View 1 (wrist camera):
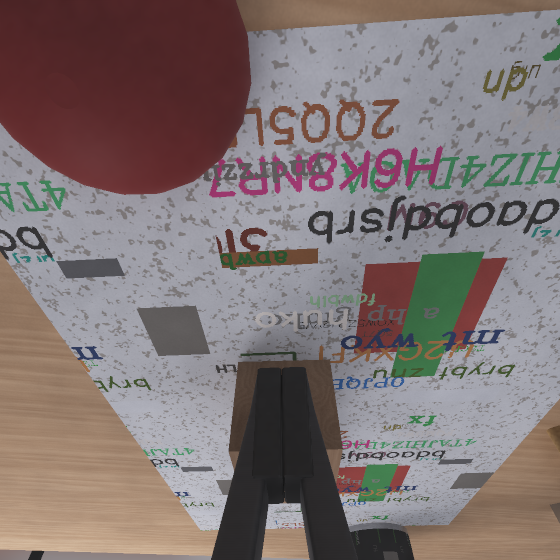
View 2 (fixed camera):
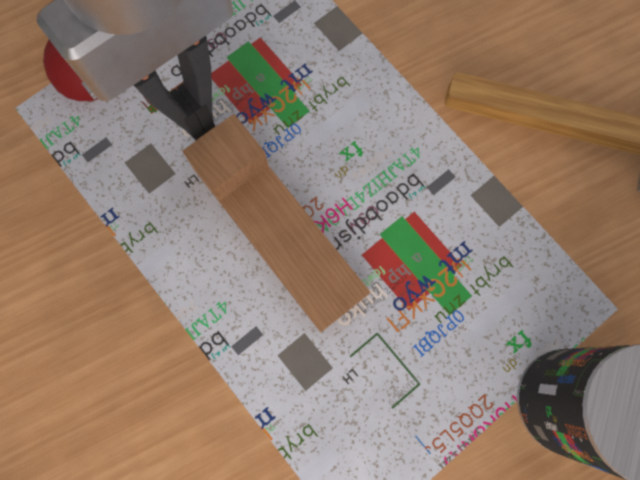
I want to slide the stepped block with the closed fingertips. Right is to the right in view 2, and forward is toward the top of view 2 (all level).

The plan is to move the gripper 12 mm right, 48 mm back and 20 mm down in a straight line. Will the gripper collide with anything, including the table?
Yes
